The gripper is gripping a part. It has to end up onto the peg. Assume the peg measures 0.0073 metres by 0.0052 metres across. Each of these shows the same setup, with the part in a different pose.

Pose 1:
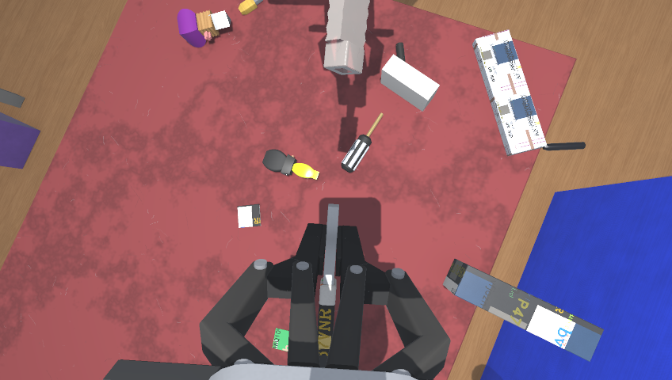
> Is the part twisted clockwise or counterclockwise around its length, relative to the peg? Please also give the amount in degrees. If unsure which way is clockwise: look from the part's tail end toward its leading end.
36 degrees clockwise
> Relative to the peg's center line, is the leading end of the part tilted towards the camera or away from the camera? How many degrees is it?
1 degree away
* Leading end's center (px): (343, 70)
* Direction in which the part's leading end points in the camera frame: [-0.10, 0.98, 0.15]

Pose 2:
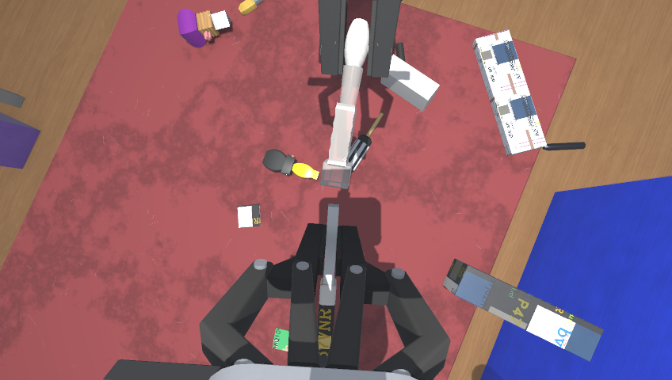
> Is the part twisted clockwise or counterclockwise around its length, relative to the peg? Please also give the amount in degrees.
5 degrees clockwise
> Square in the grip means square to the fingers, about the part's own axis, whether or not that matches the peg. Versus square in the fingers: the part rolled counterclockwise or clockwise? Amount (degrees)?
0 degrees
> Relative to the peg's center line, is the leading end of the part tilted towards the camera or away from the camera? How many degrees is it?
4 degrees away
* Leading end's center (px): (335, 184)
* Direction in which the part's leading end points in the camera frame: [-0.15, 0.97, 0.21]

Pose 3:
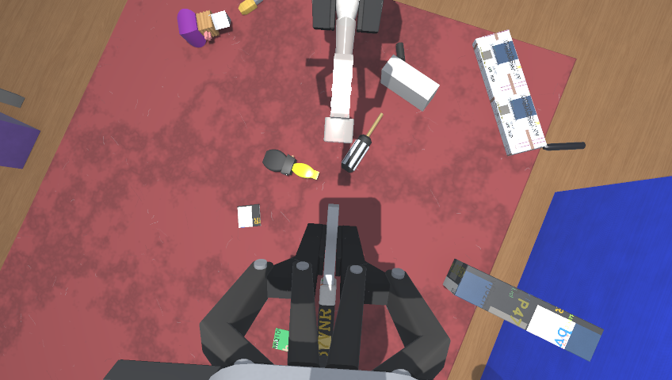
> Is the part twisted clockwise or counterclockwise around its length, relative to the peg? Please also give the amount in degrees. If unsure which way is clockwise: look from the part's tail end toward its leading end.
0 degrees
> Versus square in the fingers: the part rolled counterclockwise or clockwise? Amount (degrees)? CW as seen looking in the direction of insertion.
0 degrees
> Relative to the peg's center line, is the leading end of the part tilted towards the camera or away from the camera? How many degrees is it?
0 degrees
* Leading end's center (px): (337, 142)
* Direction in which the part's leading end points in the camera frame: [-0.07, 0.99, 0.14]

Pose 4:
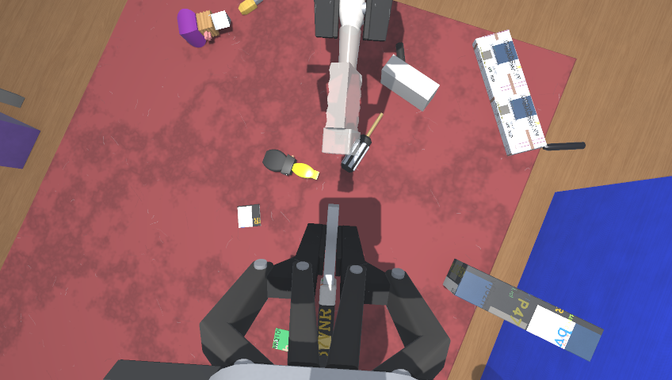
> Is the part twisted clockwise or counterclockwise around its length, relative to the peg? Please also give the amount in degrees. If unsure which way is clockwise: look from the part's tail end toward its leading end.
20 degrees clockwise
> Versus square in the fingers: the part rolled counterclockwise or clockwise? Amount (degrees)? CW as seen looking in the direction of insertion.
20 degrees clockwise
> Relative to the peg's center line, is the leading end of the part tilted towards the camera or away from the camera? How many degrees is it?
2 degrees towards
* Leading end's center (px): (340, 154)
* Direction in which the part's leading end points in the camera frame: [-0.08, 0.99, 0.11]

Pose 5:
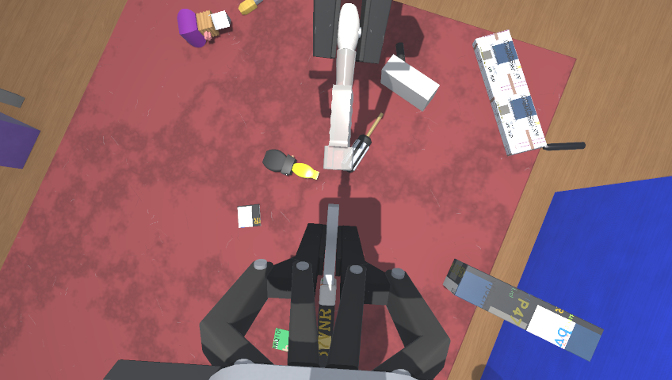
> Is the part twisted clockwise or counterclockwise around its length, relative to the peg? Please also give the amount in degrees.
5 degrees clockwise
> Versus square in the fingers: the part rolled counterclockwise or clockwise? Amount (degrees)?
15 degrees clockwise
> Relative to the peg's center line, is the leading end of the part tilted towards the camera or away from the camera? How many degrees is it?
0 degrees
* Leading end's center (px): (338, 168)
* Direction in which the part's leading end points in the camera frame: [-0.07, 0.99, 0.14]

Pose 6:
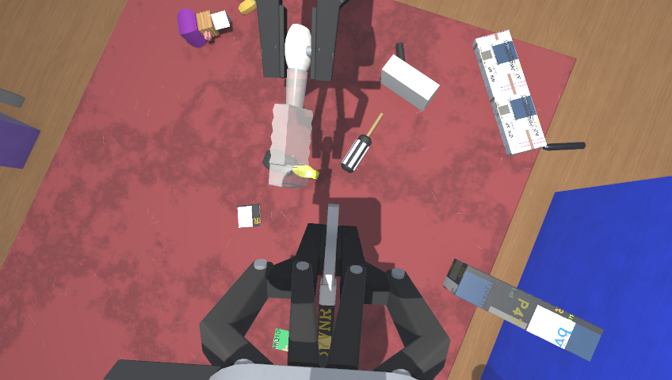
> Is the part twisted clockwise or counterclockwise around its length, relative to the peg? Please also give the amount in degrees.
27 degrees clockwise
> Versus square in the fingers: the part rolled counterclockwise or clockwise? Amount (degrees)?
27 degrees clockwise
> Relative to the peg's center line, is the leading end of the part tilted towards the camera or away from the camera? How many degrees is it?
1 degree away
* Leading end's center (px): (288, 185)
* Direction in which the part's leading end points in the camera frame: [-0.10, 0.98, 0.15]

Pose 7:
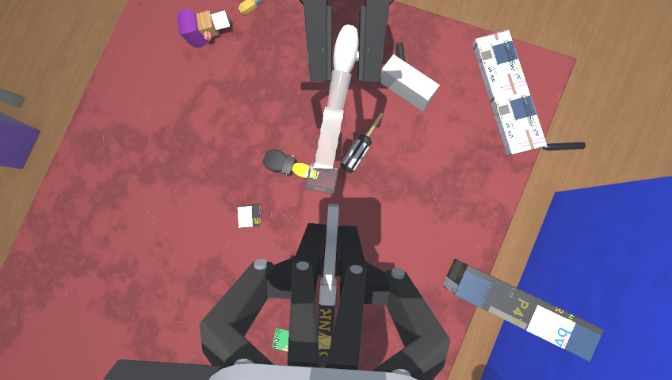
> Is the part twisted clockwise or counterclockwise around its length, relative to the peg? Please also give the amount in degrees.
0 degrees
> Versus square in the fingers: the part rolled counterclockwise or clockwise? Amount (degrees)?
0 degrees
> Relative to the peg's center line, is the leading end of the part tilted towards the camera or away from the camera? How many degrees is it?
2 degrees away
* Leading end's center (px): (320, 189)
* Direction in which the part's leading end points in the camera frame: [-0.19, 0.97, 0.17]

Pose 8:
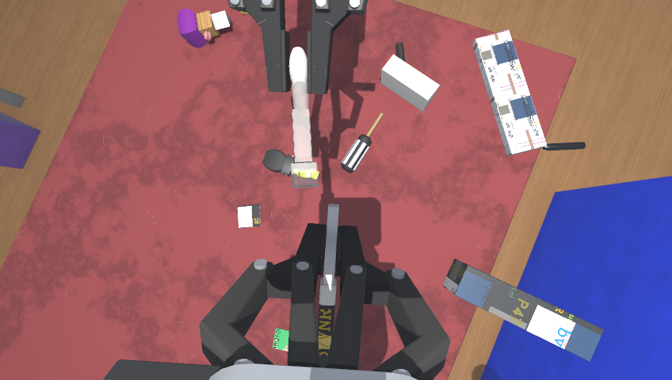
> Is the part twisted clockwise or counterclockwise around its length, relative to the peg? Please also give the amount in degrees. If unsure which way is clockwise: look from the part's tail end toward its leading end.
3 degrees counterclockwise
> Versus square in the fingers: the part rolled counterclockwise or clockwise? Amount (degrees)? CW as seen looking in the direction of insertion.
8 degrees counterclockwise
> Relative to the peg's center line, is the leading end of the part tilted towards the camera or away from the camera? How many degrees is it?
14 degrees towards
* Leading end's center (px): (305, 186)
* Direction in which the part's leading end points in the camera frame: [0.07, 0.99, -0.10]
